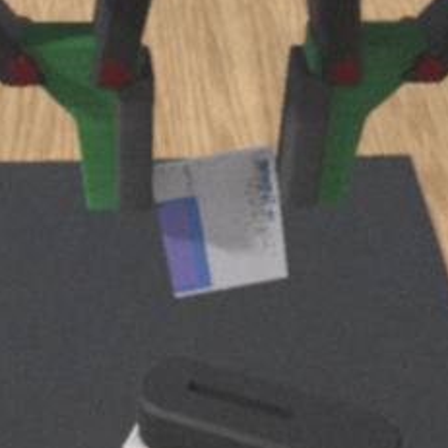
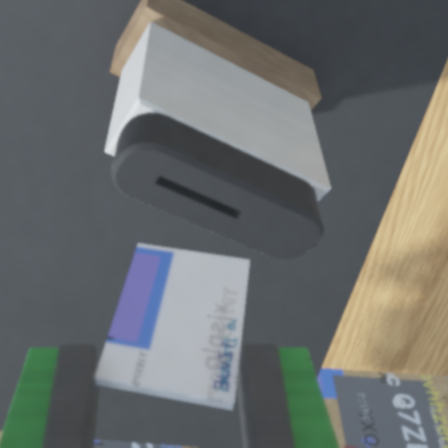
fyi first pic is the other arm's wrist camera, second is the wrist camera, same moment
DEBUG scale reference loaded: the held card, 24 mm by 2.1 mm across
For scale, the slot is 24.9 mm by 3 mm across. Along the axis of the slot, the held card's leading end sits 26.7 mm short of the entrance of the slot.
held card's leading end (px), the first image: [230, 284]
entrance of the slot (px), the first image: [239, 400]
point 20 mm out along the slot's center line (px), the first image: [242, 334]
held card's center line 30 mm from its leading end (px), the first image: [211, 166]
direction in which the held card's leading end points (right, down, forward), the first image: [0.13, 0.69, 0.71]
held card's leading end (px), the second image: [193, 254]
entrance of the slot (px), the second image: [199, 198]
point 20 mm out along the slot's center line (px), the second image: [198, 257]
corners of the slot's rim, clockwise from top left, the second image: [159, 175], [243, 212], [236, 219], [154, 183]
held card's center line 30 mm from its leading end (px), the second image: [165, 383]
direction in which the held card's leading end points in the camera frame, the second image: [0.19, -0.57, 0.80]
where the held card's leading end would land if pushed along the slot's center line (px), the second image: [194, 172]
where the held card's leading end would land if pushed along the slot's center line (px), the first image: [227, 373]

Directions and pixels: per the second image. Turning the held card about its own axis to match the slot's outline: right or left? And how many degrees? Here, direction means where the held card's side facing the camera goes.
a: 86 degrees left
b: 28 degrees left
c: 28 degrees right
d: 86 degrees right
c

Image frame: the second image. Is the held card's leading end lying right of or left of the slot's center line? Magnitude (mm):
left, 1.3 mm

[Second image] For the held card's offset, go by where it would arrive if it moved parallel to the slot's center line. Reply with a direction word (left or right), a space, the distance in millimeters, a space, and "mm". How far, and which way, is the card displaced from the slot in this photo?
left 1.3 mm

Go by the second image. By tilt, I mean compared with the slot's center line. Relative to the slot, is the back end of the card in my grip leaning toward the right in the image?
No

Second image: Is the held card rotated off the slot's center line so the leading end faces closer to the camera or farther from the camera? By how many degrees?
farther, 1 degree

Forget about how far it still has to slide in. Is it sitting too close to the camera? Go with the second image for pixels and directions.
Yes

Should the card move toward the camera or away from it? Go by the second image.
away

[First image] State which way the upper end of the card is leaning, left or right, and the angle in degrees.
Left, 8 degrees
